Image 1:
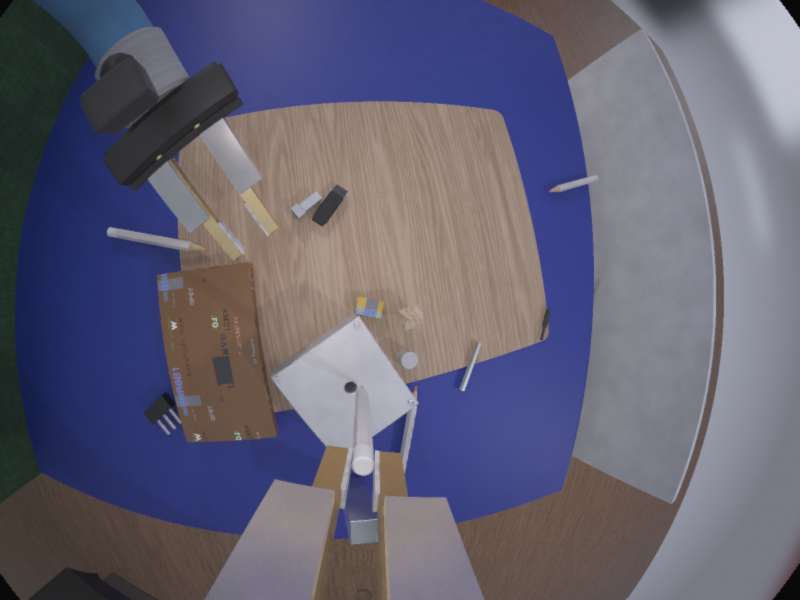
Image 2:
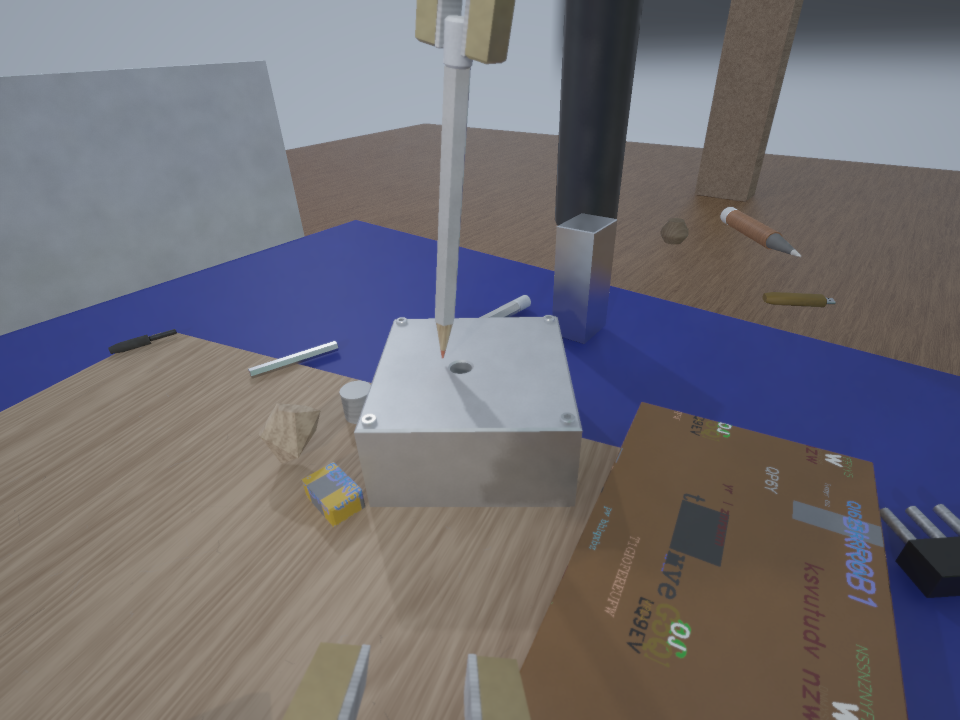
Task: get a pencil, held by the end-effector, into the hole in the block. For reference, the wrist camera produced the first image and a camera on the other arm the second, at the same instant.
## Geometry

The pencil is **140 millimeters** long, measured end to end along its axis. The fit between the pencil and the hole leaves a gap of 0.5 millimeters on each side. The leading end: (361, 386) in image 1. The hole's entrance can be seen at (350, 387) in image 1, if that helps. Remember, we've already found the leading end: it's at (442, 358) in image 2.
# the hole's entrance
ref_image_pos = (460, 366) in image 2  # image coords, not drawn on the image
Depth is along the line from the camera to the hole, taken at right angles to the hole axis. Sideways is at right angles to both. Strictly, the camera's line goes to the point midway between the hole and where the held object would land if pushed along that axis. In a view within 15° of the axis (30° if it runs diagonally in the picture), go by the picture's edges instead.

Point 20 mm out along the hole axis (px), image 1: (353, 394)
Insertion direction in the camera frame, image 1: [-0.27, 0.02, 0.96]
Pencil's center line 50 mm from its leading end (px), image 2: (447, 267)
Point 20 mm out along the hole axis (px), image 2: (458, 330)
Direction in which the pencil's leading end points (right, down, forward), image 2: [-0.09, 0.77, 0.63]
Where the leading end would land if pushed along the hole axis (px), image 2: (443, 363)
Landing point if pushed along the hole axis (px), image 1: (361, 385)
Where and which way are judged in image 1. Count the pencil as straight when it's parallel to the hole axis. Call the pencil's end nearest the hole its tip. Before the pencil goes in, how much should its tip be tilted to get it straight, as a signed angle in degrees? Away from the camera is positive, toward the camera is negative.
-5°
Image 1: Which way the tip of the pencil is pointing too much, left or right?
It points too much to the right.
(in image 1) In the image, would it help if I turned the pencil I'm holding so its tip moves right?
No
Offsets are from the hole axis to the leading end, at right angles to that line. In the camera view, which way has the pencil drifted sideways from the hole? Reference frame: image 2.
To the left
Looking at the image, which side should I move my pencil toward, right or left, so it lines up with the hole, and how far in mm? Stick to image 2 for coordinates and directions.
Right, 8.6 mm
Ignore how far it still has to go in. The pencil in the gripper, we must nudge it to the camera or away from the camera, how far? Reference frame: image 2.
To the camera, 4.5 mm.
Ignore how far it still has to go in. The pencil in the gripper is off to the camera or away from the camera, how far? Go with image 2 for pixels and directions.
Away from the camera, 4.5 mm.
